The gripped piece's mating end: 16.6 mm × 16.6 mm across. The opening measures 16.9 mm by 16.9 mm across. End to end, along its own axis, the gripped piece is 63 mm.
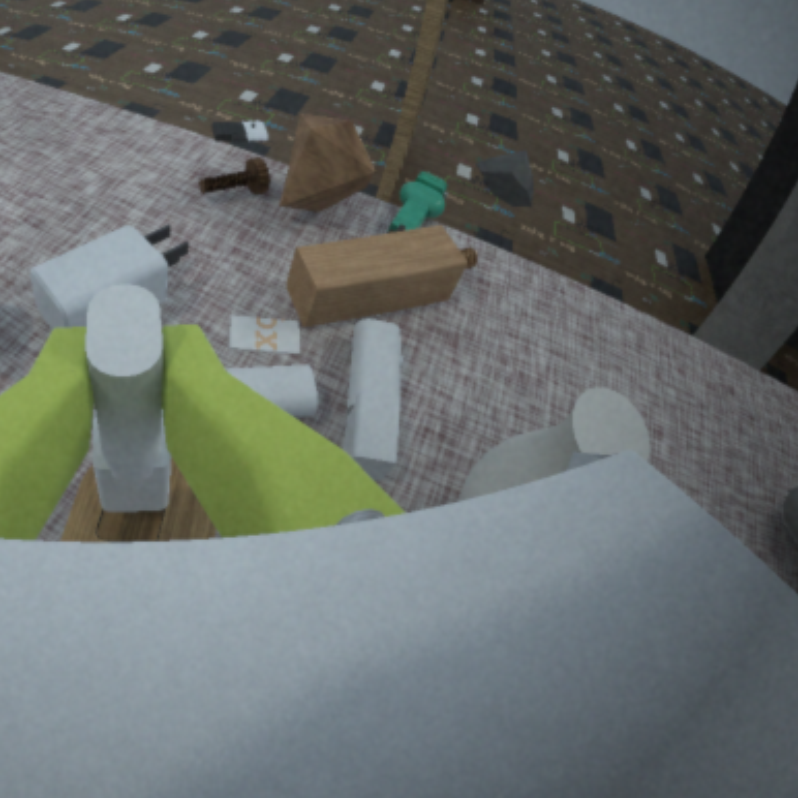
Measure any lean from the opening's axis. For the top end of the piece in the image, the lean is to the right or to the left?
left
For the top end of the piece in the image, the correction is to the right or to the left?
right
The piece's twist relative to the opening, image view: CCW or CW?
CCW
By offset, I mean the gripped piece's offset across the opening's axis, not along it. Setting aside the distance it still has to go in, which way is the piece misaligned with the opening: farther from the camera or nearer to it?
Farther
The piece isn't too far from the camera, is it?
Yes, it is.
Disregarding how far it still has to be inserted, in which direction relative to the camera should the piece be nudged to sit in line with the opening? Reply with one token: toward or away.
toward
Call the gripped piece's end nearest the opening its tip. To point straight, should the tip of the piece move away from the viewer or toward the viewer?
away
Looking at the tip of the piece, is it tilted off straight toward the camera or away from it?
Toward
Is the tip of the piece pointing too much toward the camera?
Yes
